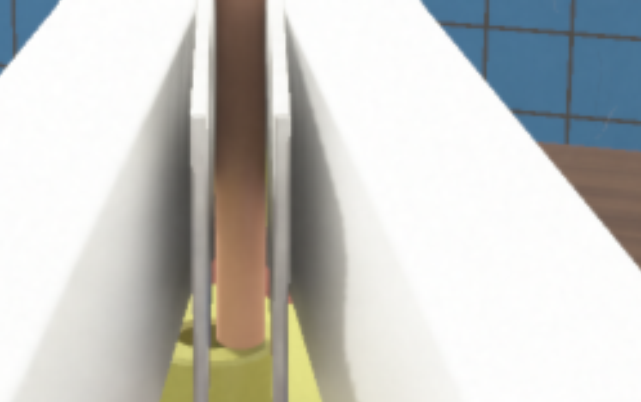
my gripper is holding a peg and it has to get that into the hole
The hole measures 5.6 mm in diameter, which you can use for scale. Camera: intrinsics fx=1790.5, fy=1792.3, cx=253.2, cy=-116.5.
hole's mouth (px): x=209, y=333
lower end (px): x=240, y=336
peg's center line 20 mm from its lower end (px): x=240, y=120
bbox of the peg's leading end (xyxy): [216, 323, 264, 349]
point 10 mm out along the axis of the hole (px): x=210, y=222
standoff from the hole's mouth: 0.4 mm
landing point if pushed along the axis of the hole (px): x=240, y=340
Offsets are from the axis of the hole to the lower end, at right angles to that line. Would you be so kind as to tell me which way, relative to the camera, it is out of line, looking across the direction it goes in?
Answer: Toward the camera
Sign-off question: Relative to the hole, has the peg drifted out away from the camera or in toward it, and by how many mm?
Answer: In toward the camera, 1.5 mm
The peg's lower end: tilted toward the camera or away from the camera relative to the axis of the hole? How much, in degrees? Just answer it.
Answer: 7.3° away
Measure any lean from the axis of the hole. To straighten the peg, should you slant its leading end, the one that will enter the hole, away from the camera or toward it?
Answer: toward
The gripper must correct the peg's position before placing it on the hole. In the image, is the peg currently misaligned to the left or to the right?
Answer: To the right
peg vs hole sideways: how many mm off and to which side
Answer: 2.7 mm, right
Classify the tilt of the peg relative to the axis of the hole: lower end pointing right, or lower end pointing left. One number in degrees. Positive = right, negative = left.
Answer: 0.8
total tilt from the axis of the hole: 7.4°
